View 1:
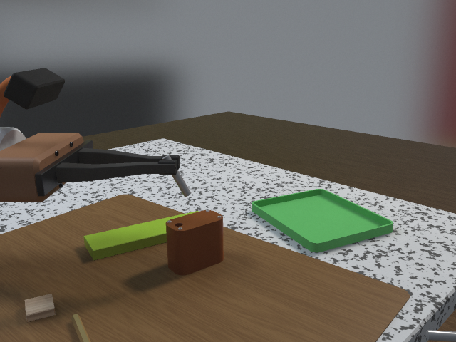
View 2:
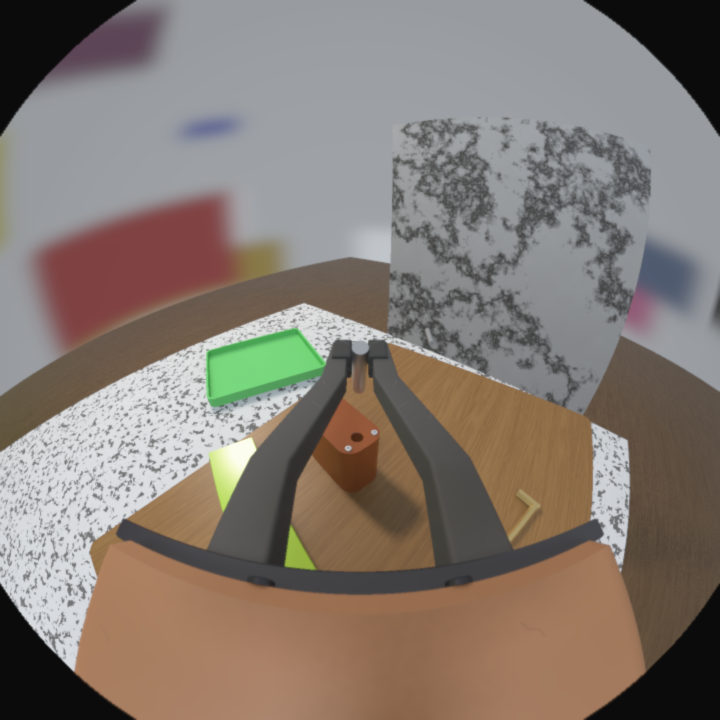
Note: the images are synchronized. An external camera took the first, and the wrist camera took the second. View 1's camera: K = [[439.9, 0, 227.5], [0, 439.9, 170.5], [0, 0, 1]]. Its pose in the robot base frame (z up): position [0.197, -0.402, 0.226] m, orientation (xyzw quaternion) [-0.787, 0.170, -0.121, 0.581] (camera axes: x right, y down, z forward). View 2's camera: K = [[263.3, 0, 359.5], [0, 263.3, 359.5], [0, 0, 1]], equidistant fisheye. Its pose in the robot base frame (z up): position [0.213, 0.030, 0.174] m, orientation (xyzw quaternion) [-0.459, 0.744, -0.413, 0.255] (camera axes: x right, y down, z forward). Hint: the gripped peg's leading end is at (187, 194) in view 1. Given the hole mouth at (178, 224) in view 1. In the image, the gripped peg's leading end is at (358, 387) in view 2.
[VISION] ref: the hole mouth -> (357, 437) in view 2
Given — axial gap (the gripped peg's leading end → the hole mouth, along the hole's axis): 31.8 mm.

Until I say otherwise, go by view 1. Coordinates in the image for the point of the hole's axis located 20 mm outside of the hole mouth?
(177, 205)
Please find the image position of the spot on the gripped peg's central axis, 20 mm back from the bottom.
(177, 177)
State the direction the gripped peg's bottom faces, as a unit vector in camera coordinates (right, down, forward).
[0.47, 0.85, 0.26]
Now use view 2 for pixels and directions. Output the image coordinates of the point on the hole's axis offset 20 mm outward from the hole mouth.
(356, 414)
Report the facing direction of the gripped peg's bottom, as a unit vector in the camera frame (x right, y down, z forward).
[-0.02, 0.51, 0.86]
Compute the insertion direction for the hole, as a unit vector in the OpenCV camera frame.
[0.00, 0.85, 0.53]
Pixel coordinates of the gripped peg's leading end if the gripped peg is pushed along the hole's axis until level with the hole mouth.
(359, 425)
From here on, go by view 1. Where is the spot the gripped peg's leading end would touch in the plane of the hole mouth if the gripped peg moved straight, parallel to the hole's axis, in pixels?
(189, 225)
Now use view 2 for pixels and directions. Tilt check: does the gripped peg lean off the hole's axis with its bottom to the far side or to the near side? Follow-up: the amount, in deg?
27 deg to the far side
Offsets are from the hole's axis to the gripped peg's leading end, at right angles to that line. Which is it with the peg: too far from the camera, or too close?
Too far from the camera, 10.5 mm.
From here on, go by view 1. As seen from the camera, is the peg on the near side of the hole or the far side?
near
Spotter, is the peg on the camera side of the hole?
Yes
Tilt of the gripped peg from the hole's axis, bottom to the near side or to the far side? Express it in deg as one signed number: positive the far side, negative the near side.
-3
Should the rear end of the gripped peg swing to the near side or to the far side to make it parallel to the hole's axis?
near side
